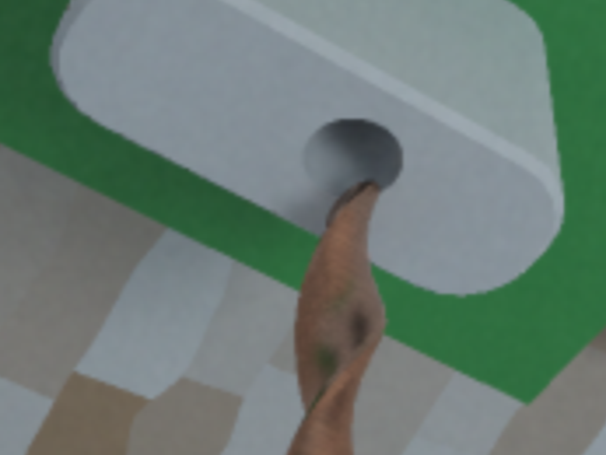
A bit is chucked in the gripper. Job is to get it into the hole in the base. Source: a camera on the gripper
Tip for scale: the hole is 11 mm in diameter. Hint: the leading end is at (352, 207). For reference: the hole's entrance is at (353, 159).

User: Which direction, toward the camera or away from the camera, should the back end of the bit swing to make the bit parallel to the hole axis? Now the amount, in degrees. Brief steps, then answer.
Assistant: If it were straight, the bit would be seen about 43° from end-on
It's seen about 43° from end-on
Its back end leans 43 - 43 = 0°
Answer: 0°
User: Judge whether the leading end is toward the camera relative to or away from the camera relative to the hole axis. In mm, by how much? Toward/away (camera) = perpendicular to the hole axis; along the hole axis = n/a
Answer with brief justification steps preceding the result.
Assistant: Leading end at (352, 207), hole at (353, 159)
Gap along the axis ≈ 0.2 mm
Pushed straight in, it lands at (352, 206)
Its miss has a component of 47.7 px away from the camera
Scale that way ≈ 7.21 px/mm
Offset = 47.7 / 7.21 = 6.6 mm
Answer: away, 6.6 mm
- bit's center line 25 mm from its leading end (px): (332, 404)
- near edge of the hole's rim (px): (356, 118)
